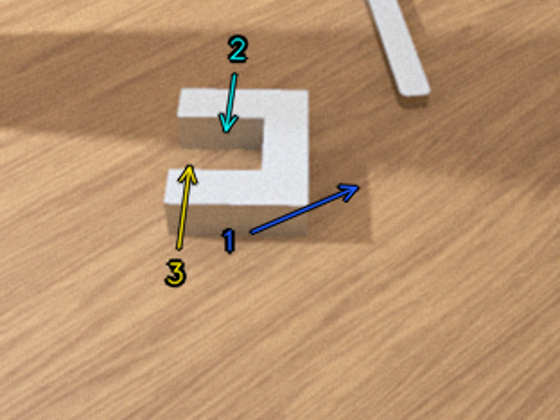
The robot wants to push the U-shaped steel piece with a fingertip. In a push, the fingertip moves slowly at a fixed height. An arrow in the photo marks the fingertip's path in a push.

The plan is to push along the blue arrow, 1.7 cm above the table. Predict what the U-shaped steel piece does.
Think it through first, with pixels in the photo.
The push goes from (252, 232) to (356, 187).
In the photo, it goes mostly right.
The center of mass is at (251, 159). Projected to the push's height, it's at (250, 151).
The push's line passes below the center of mass.
Pushing right, below the center of mass, turns it counterclockwise.
Answer: It slides, and turns counterclockwise by about 25° (seen from above).
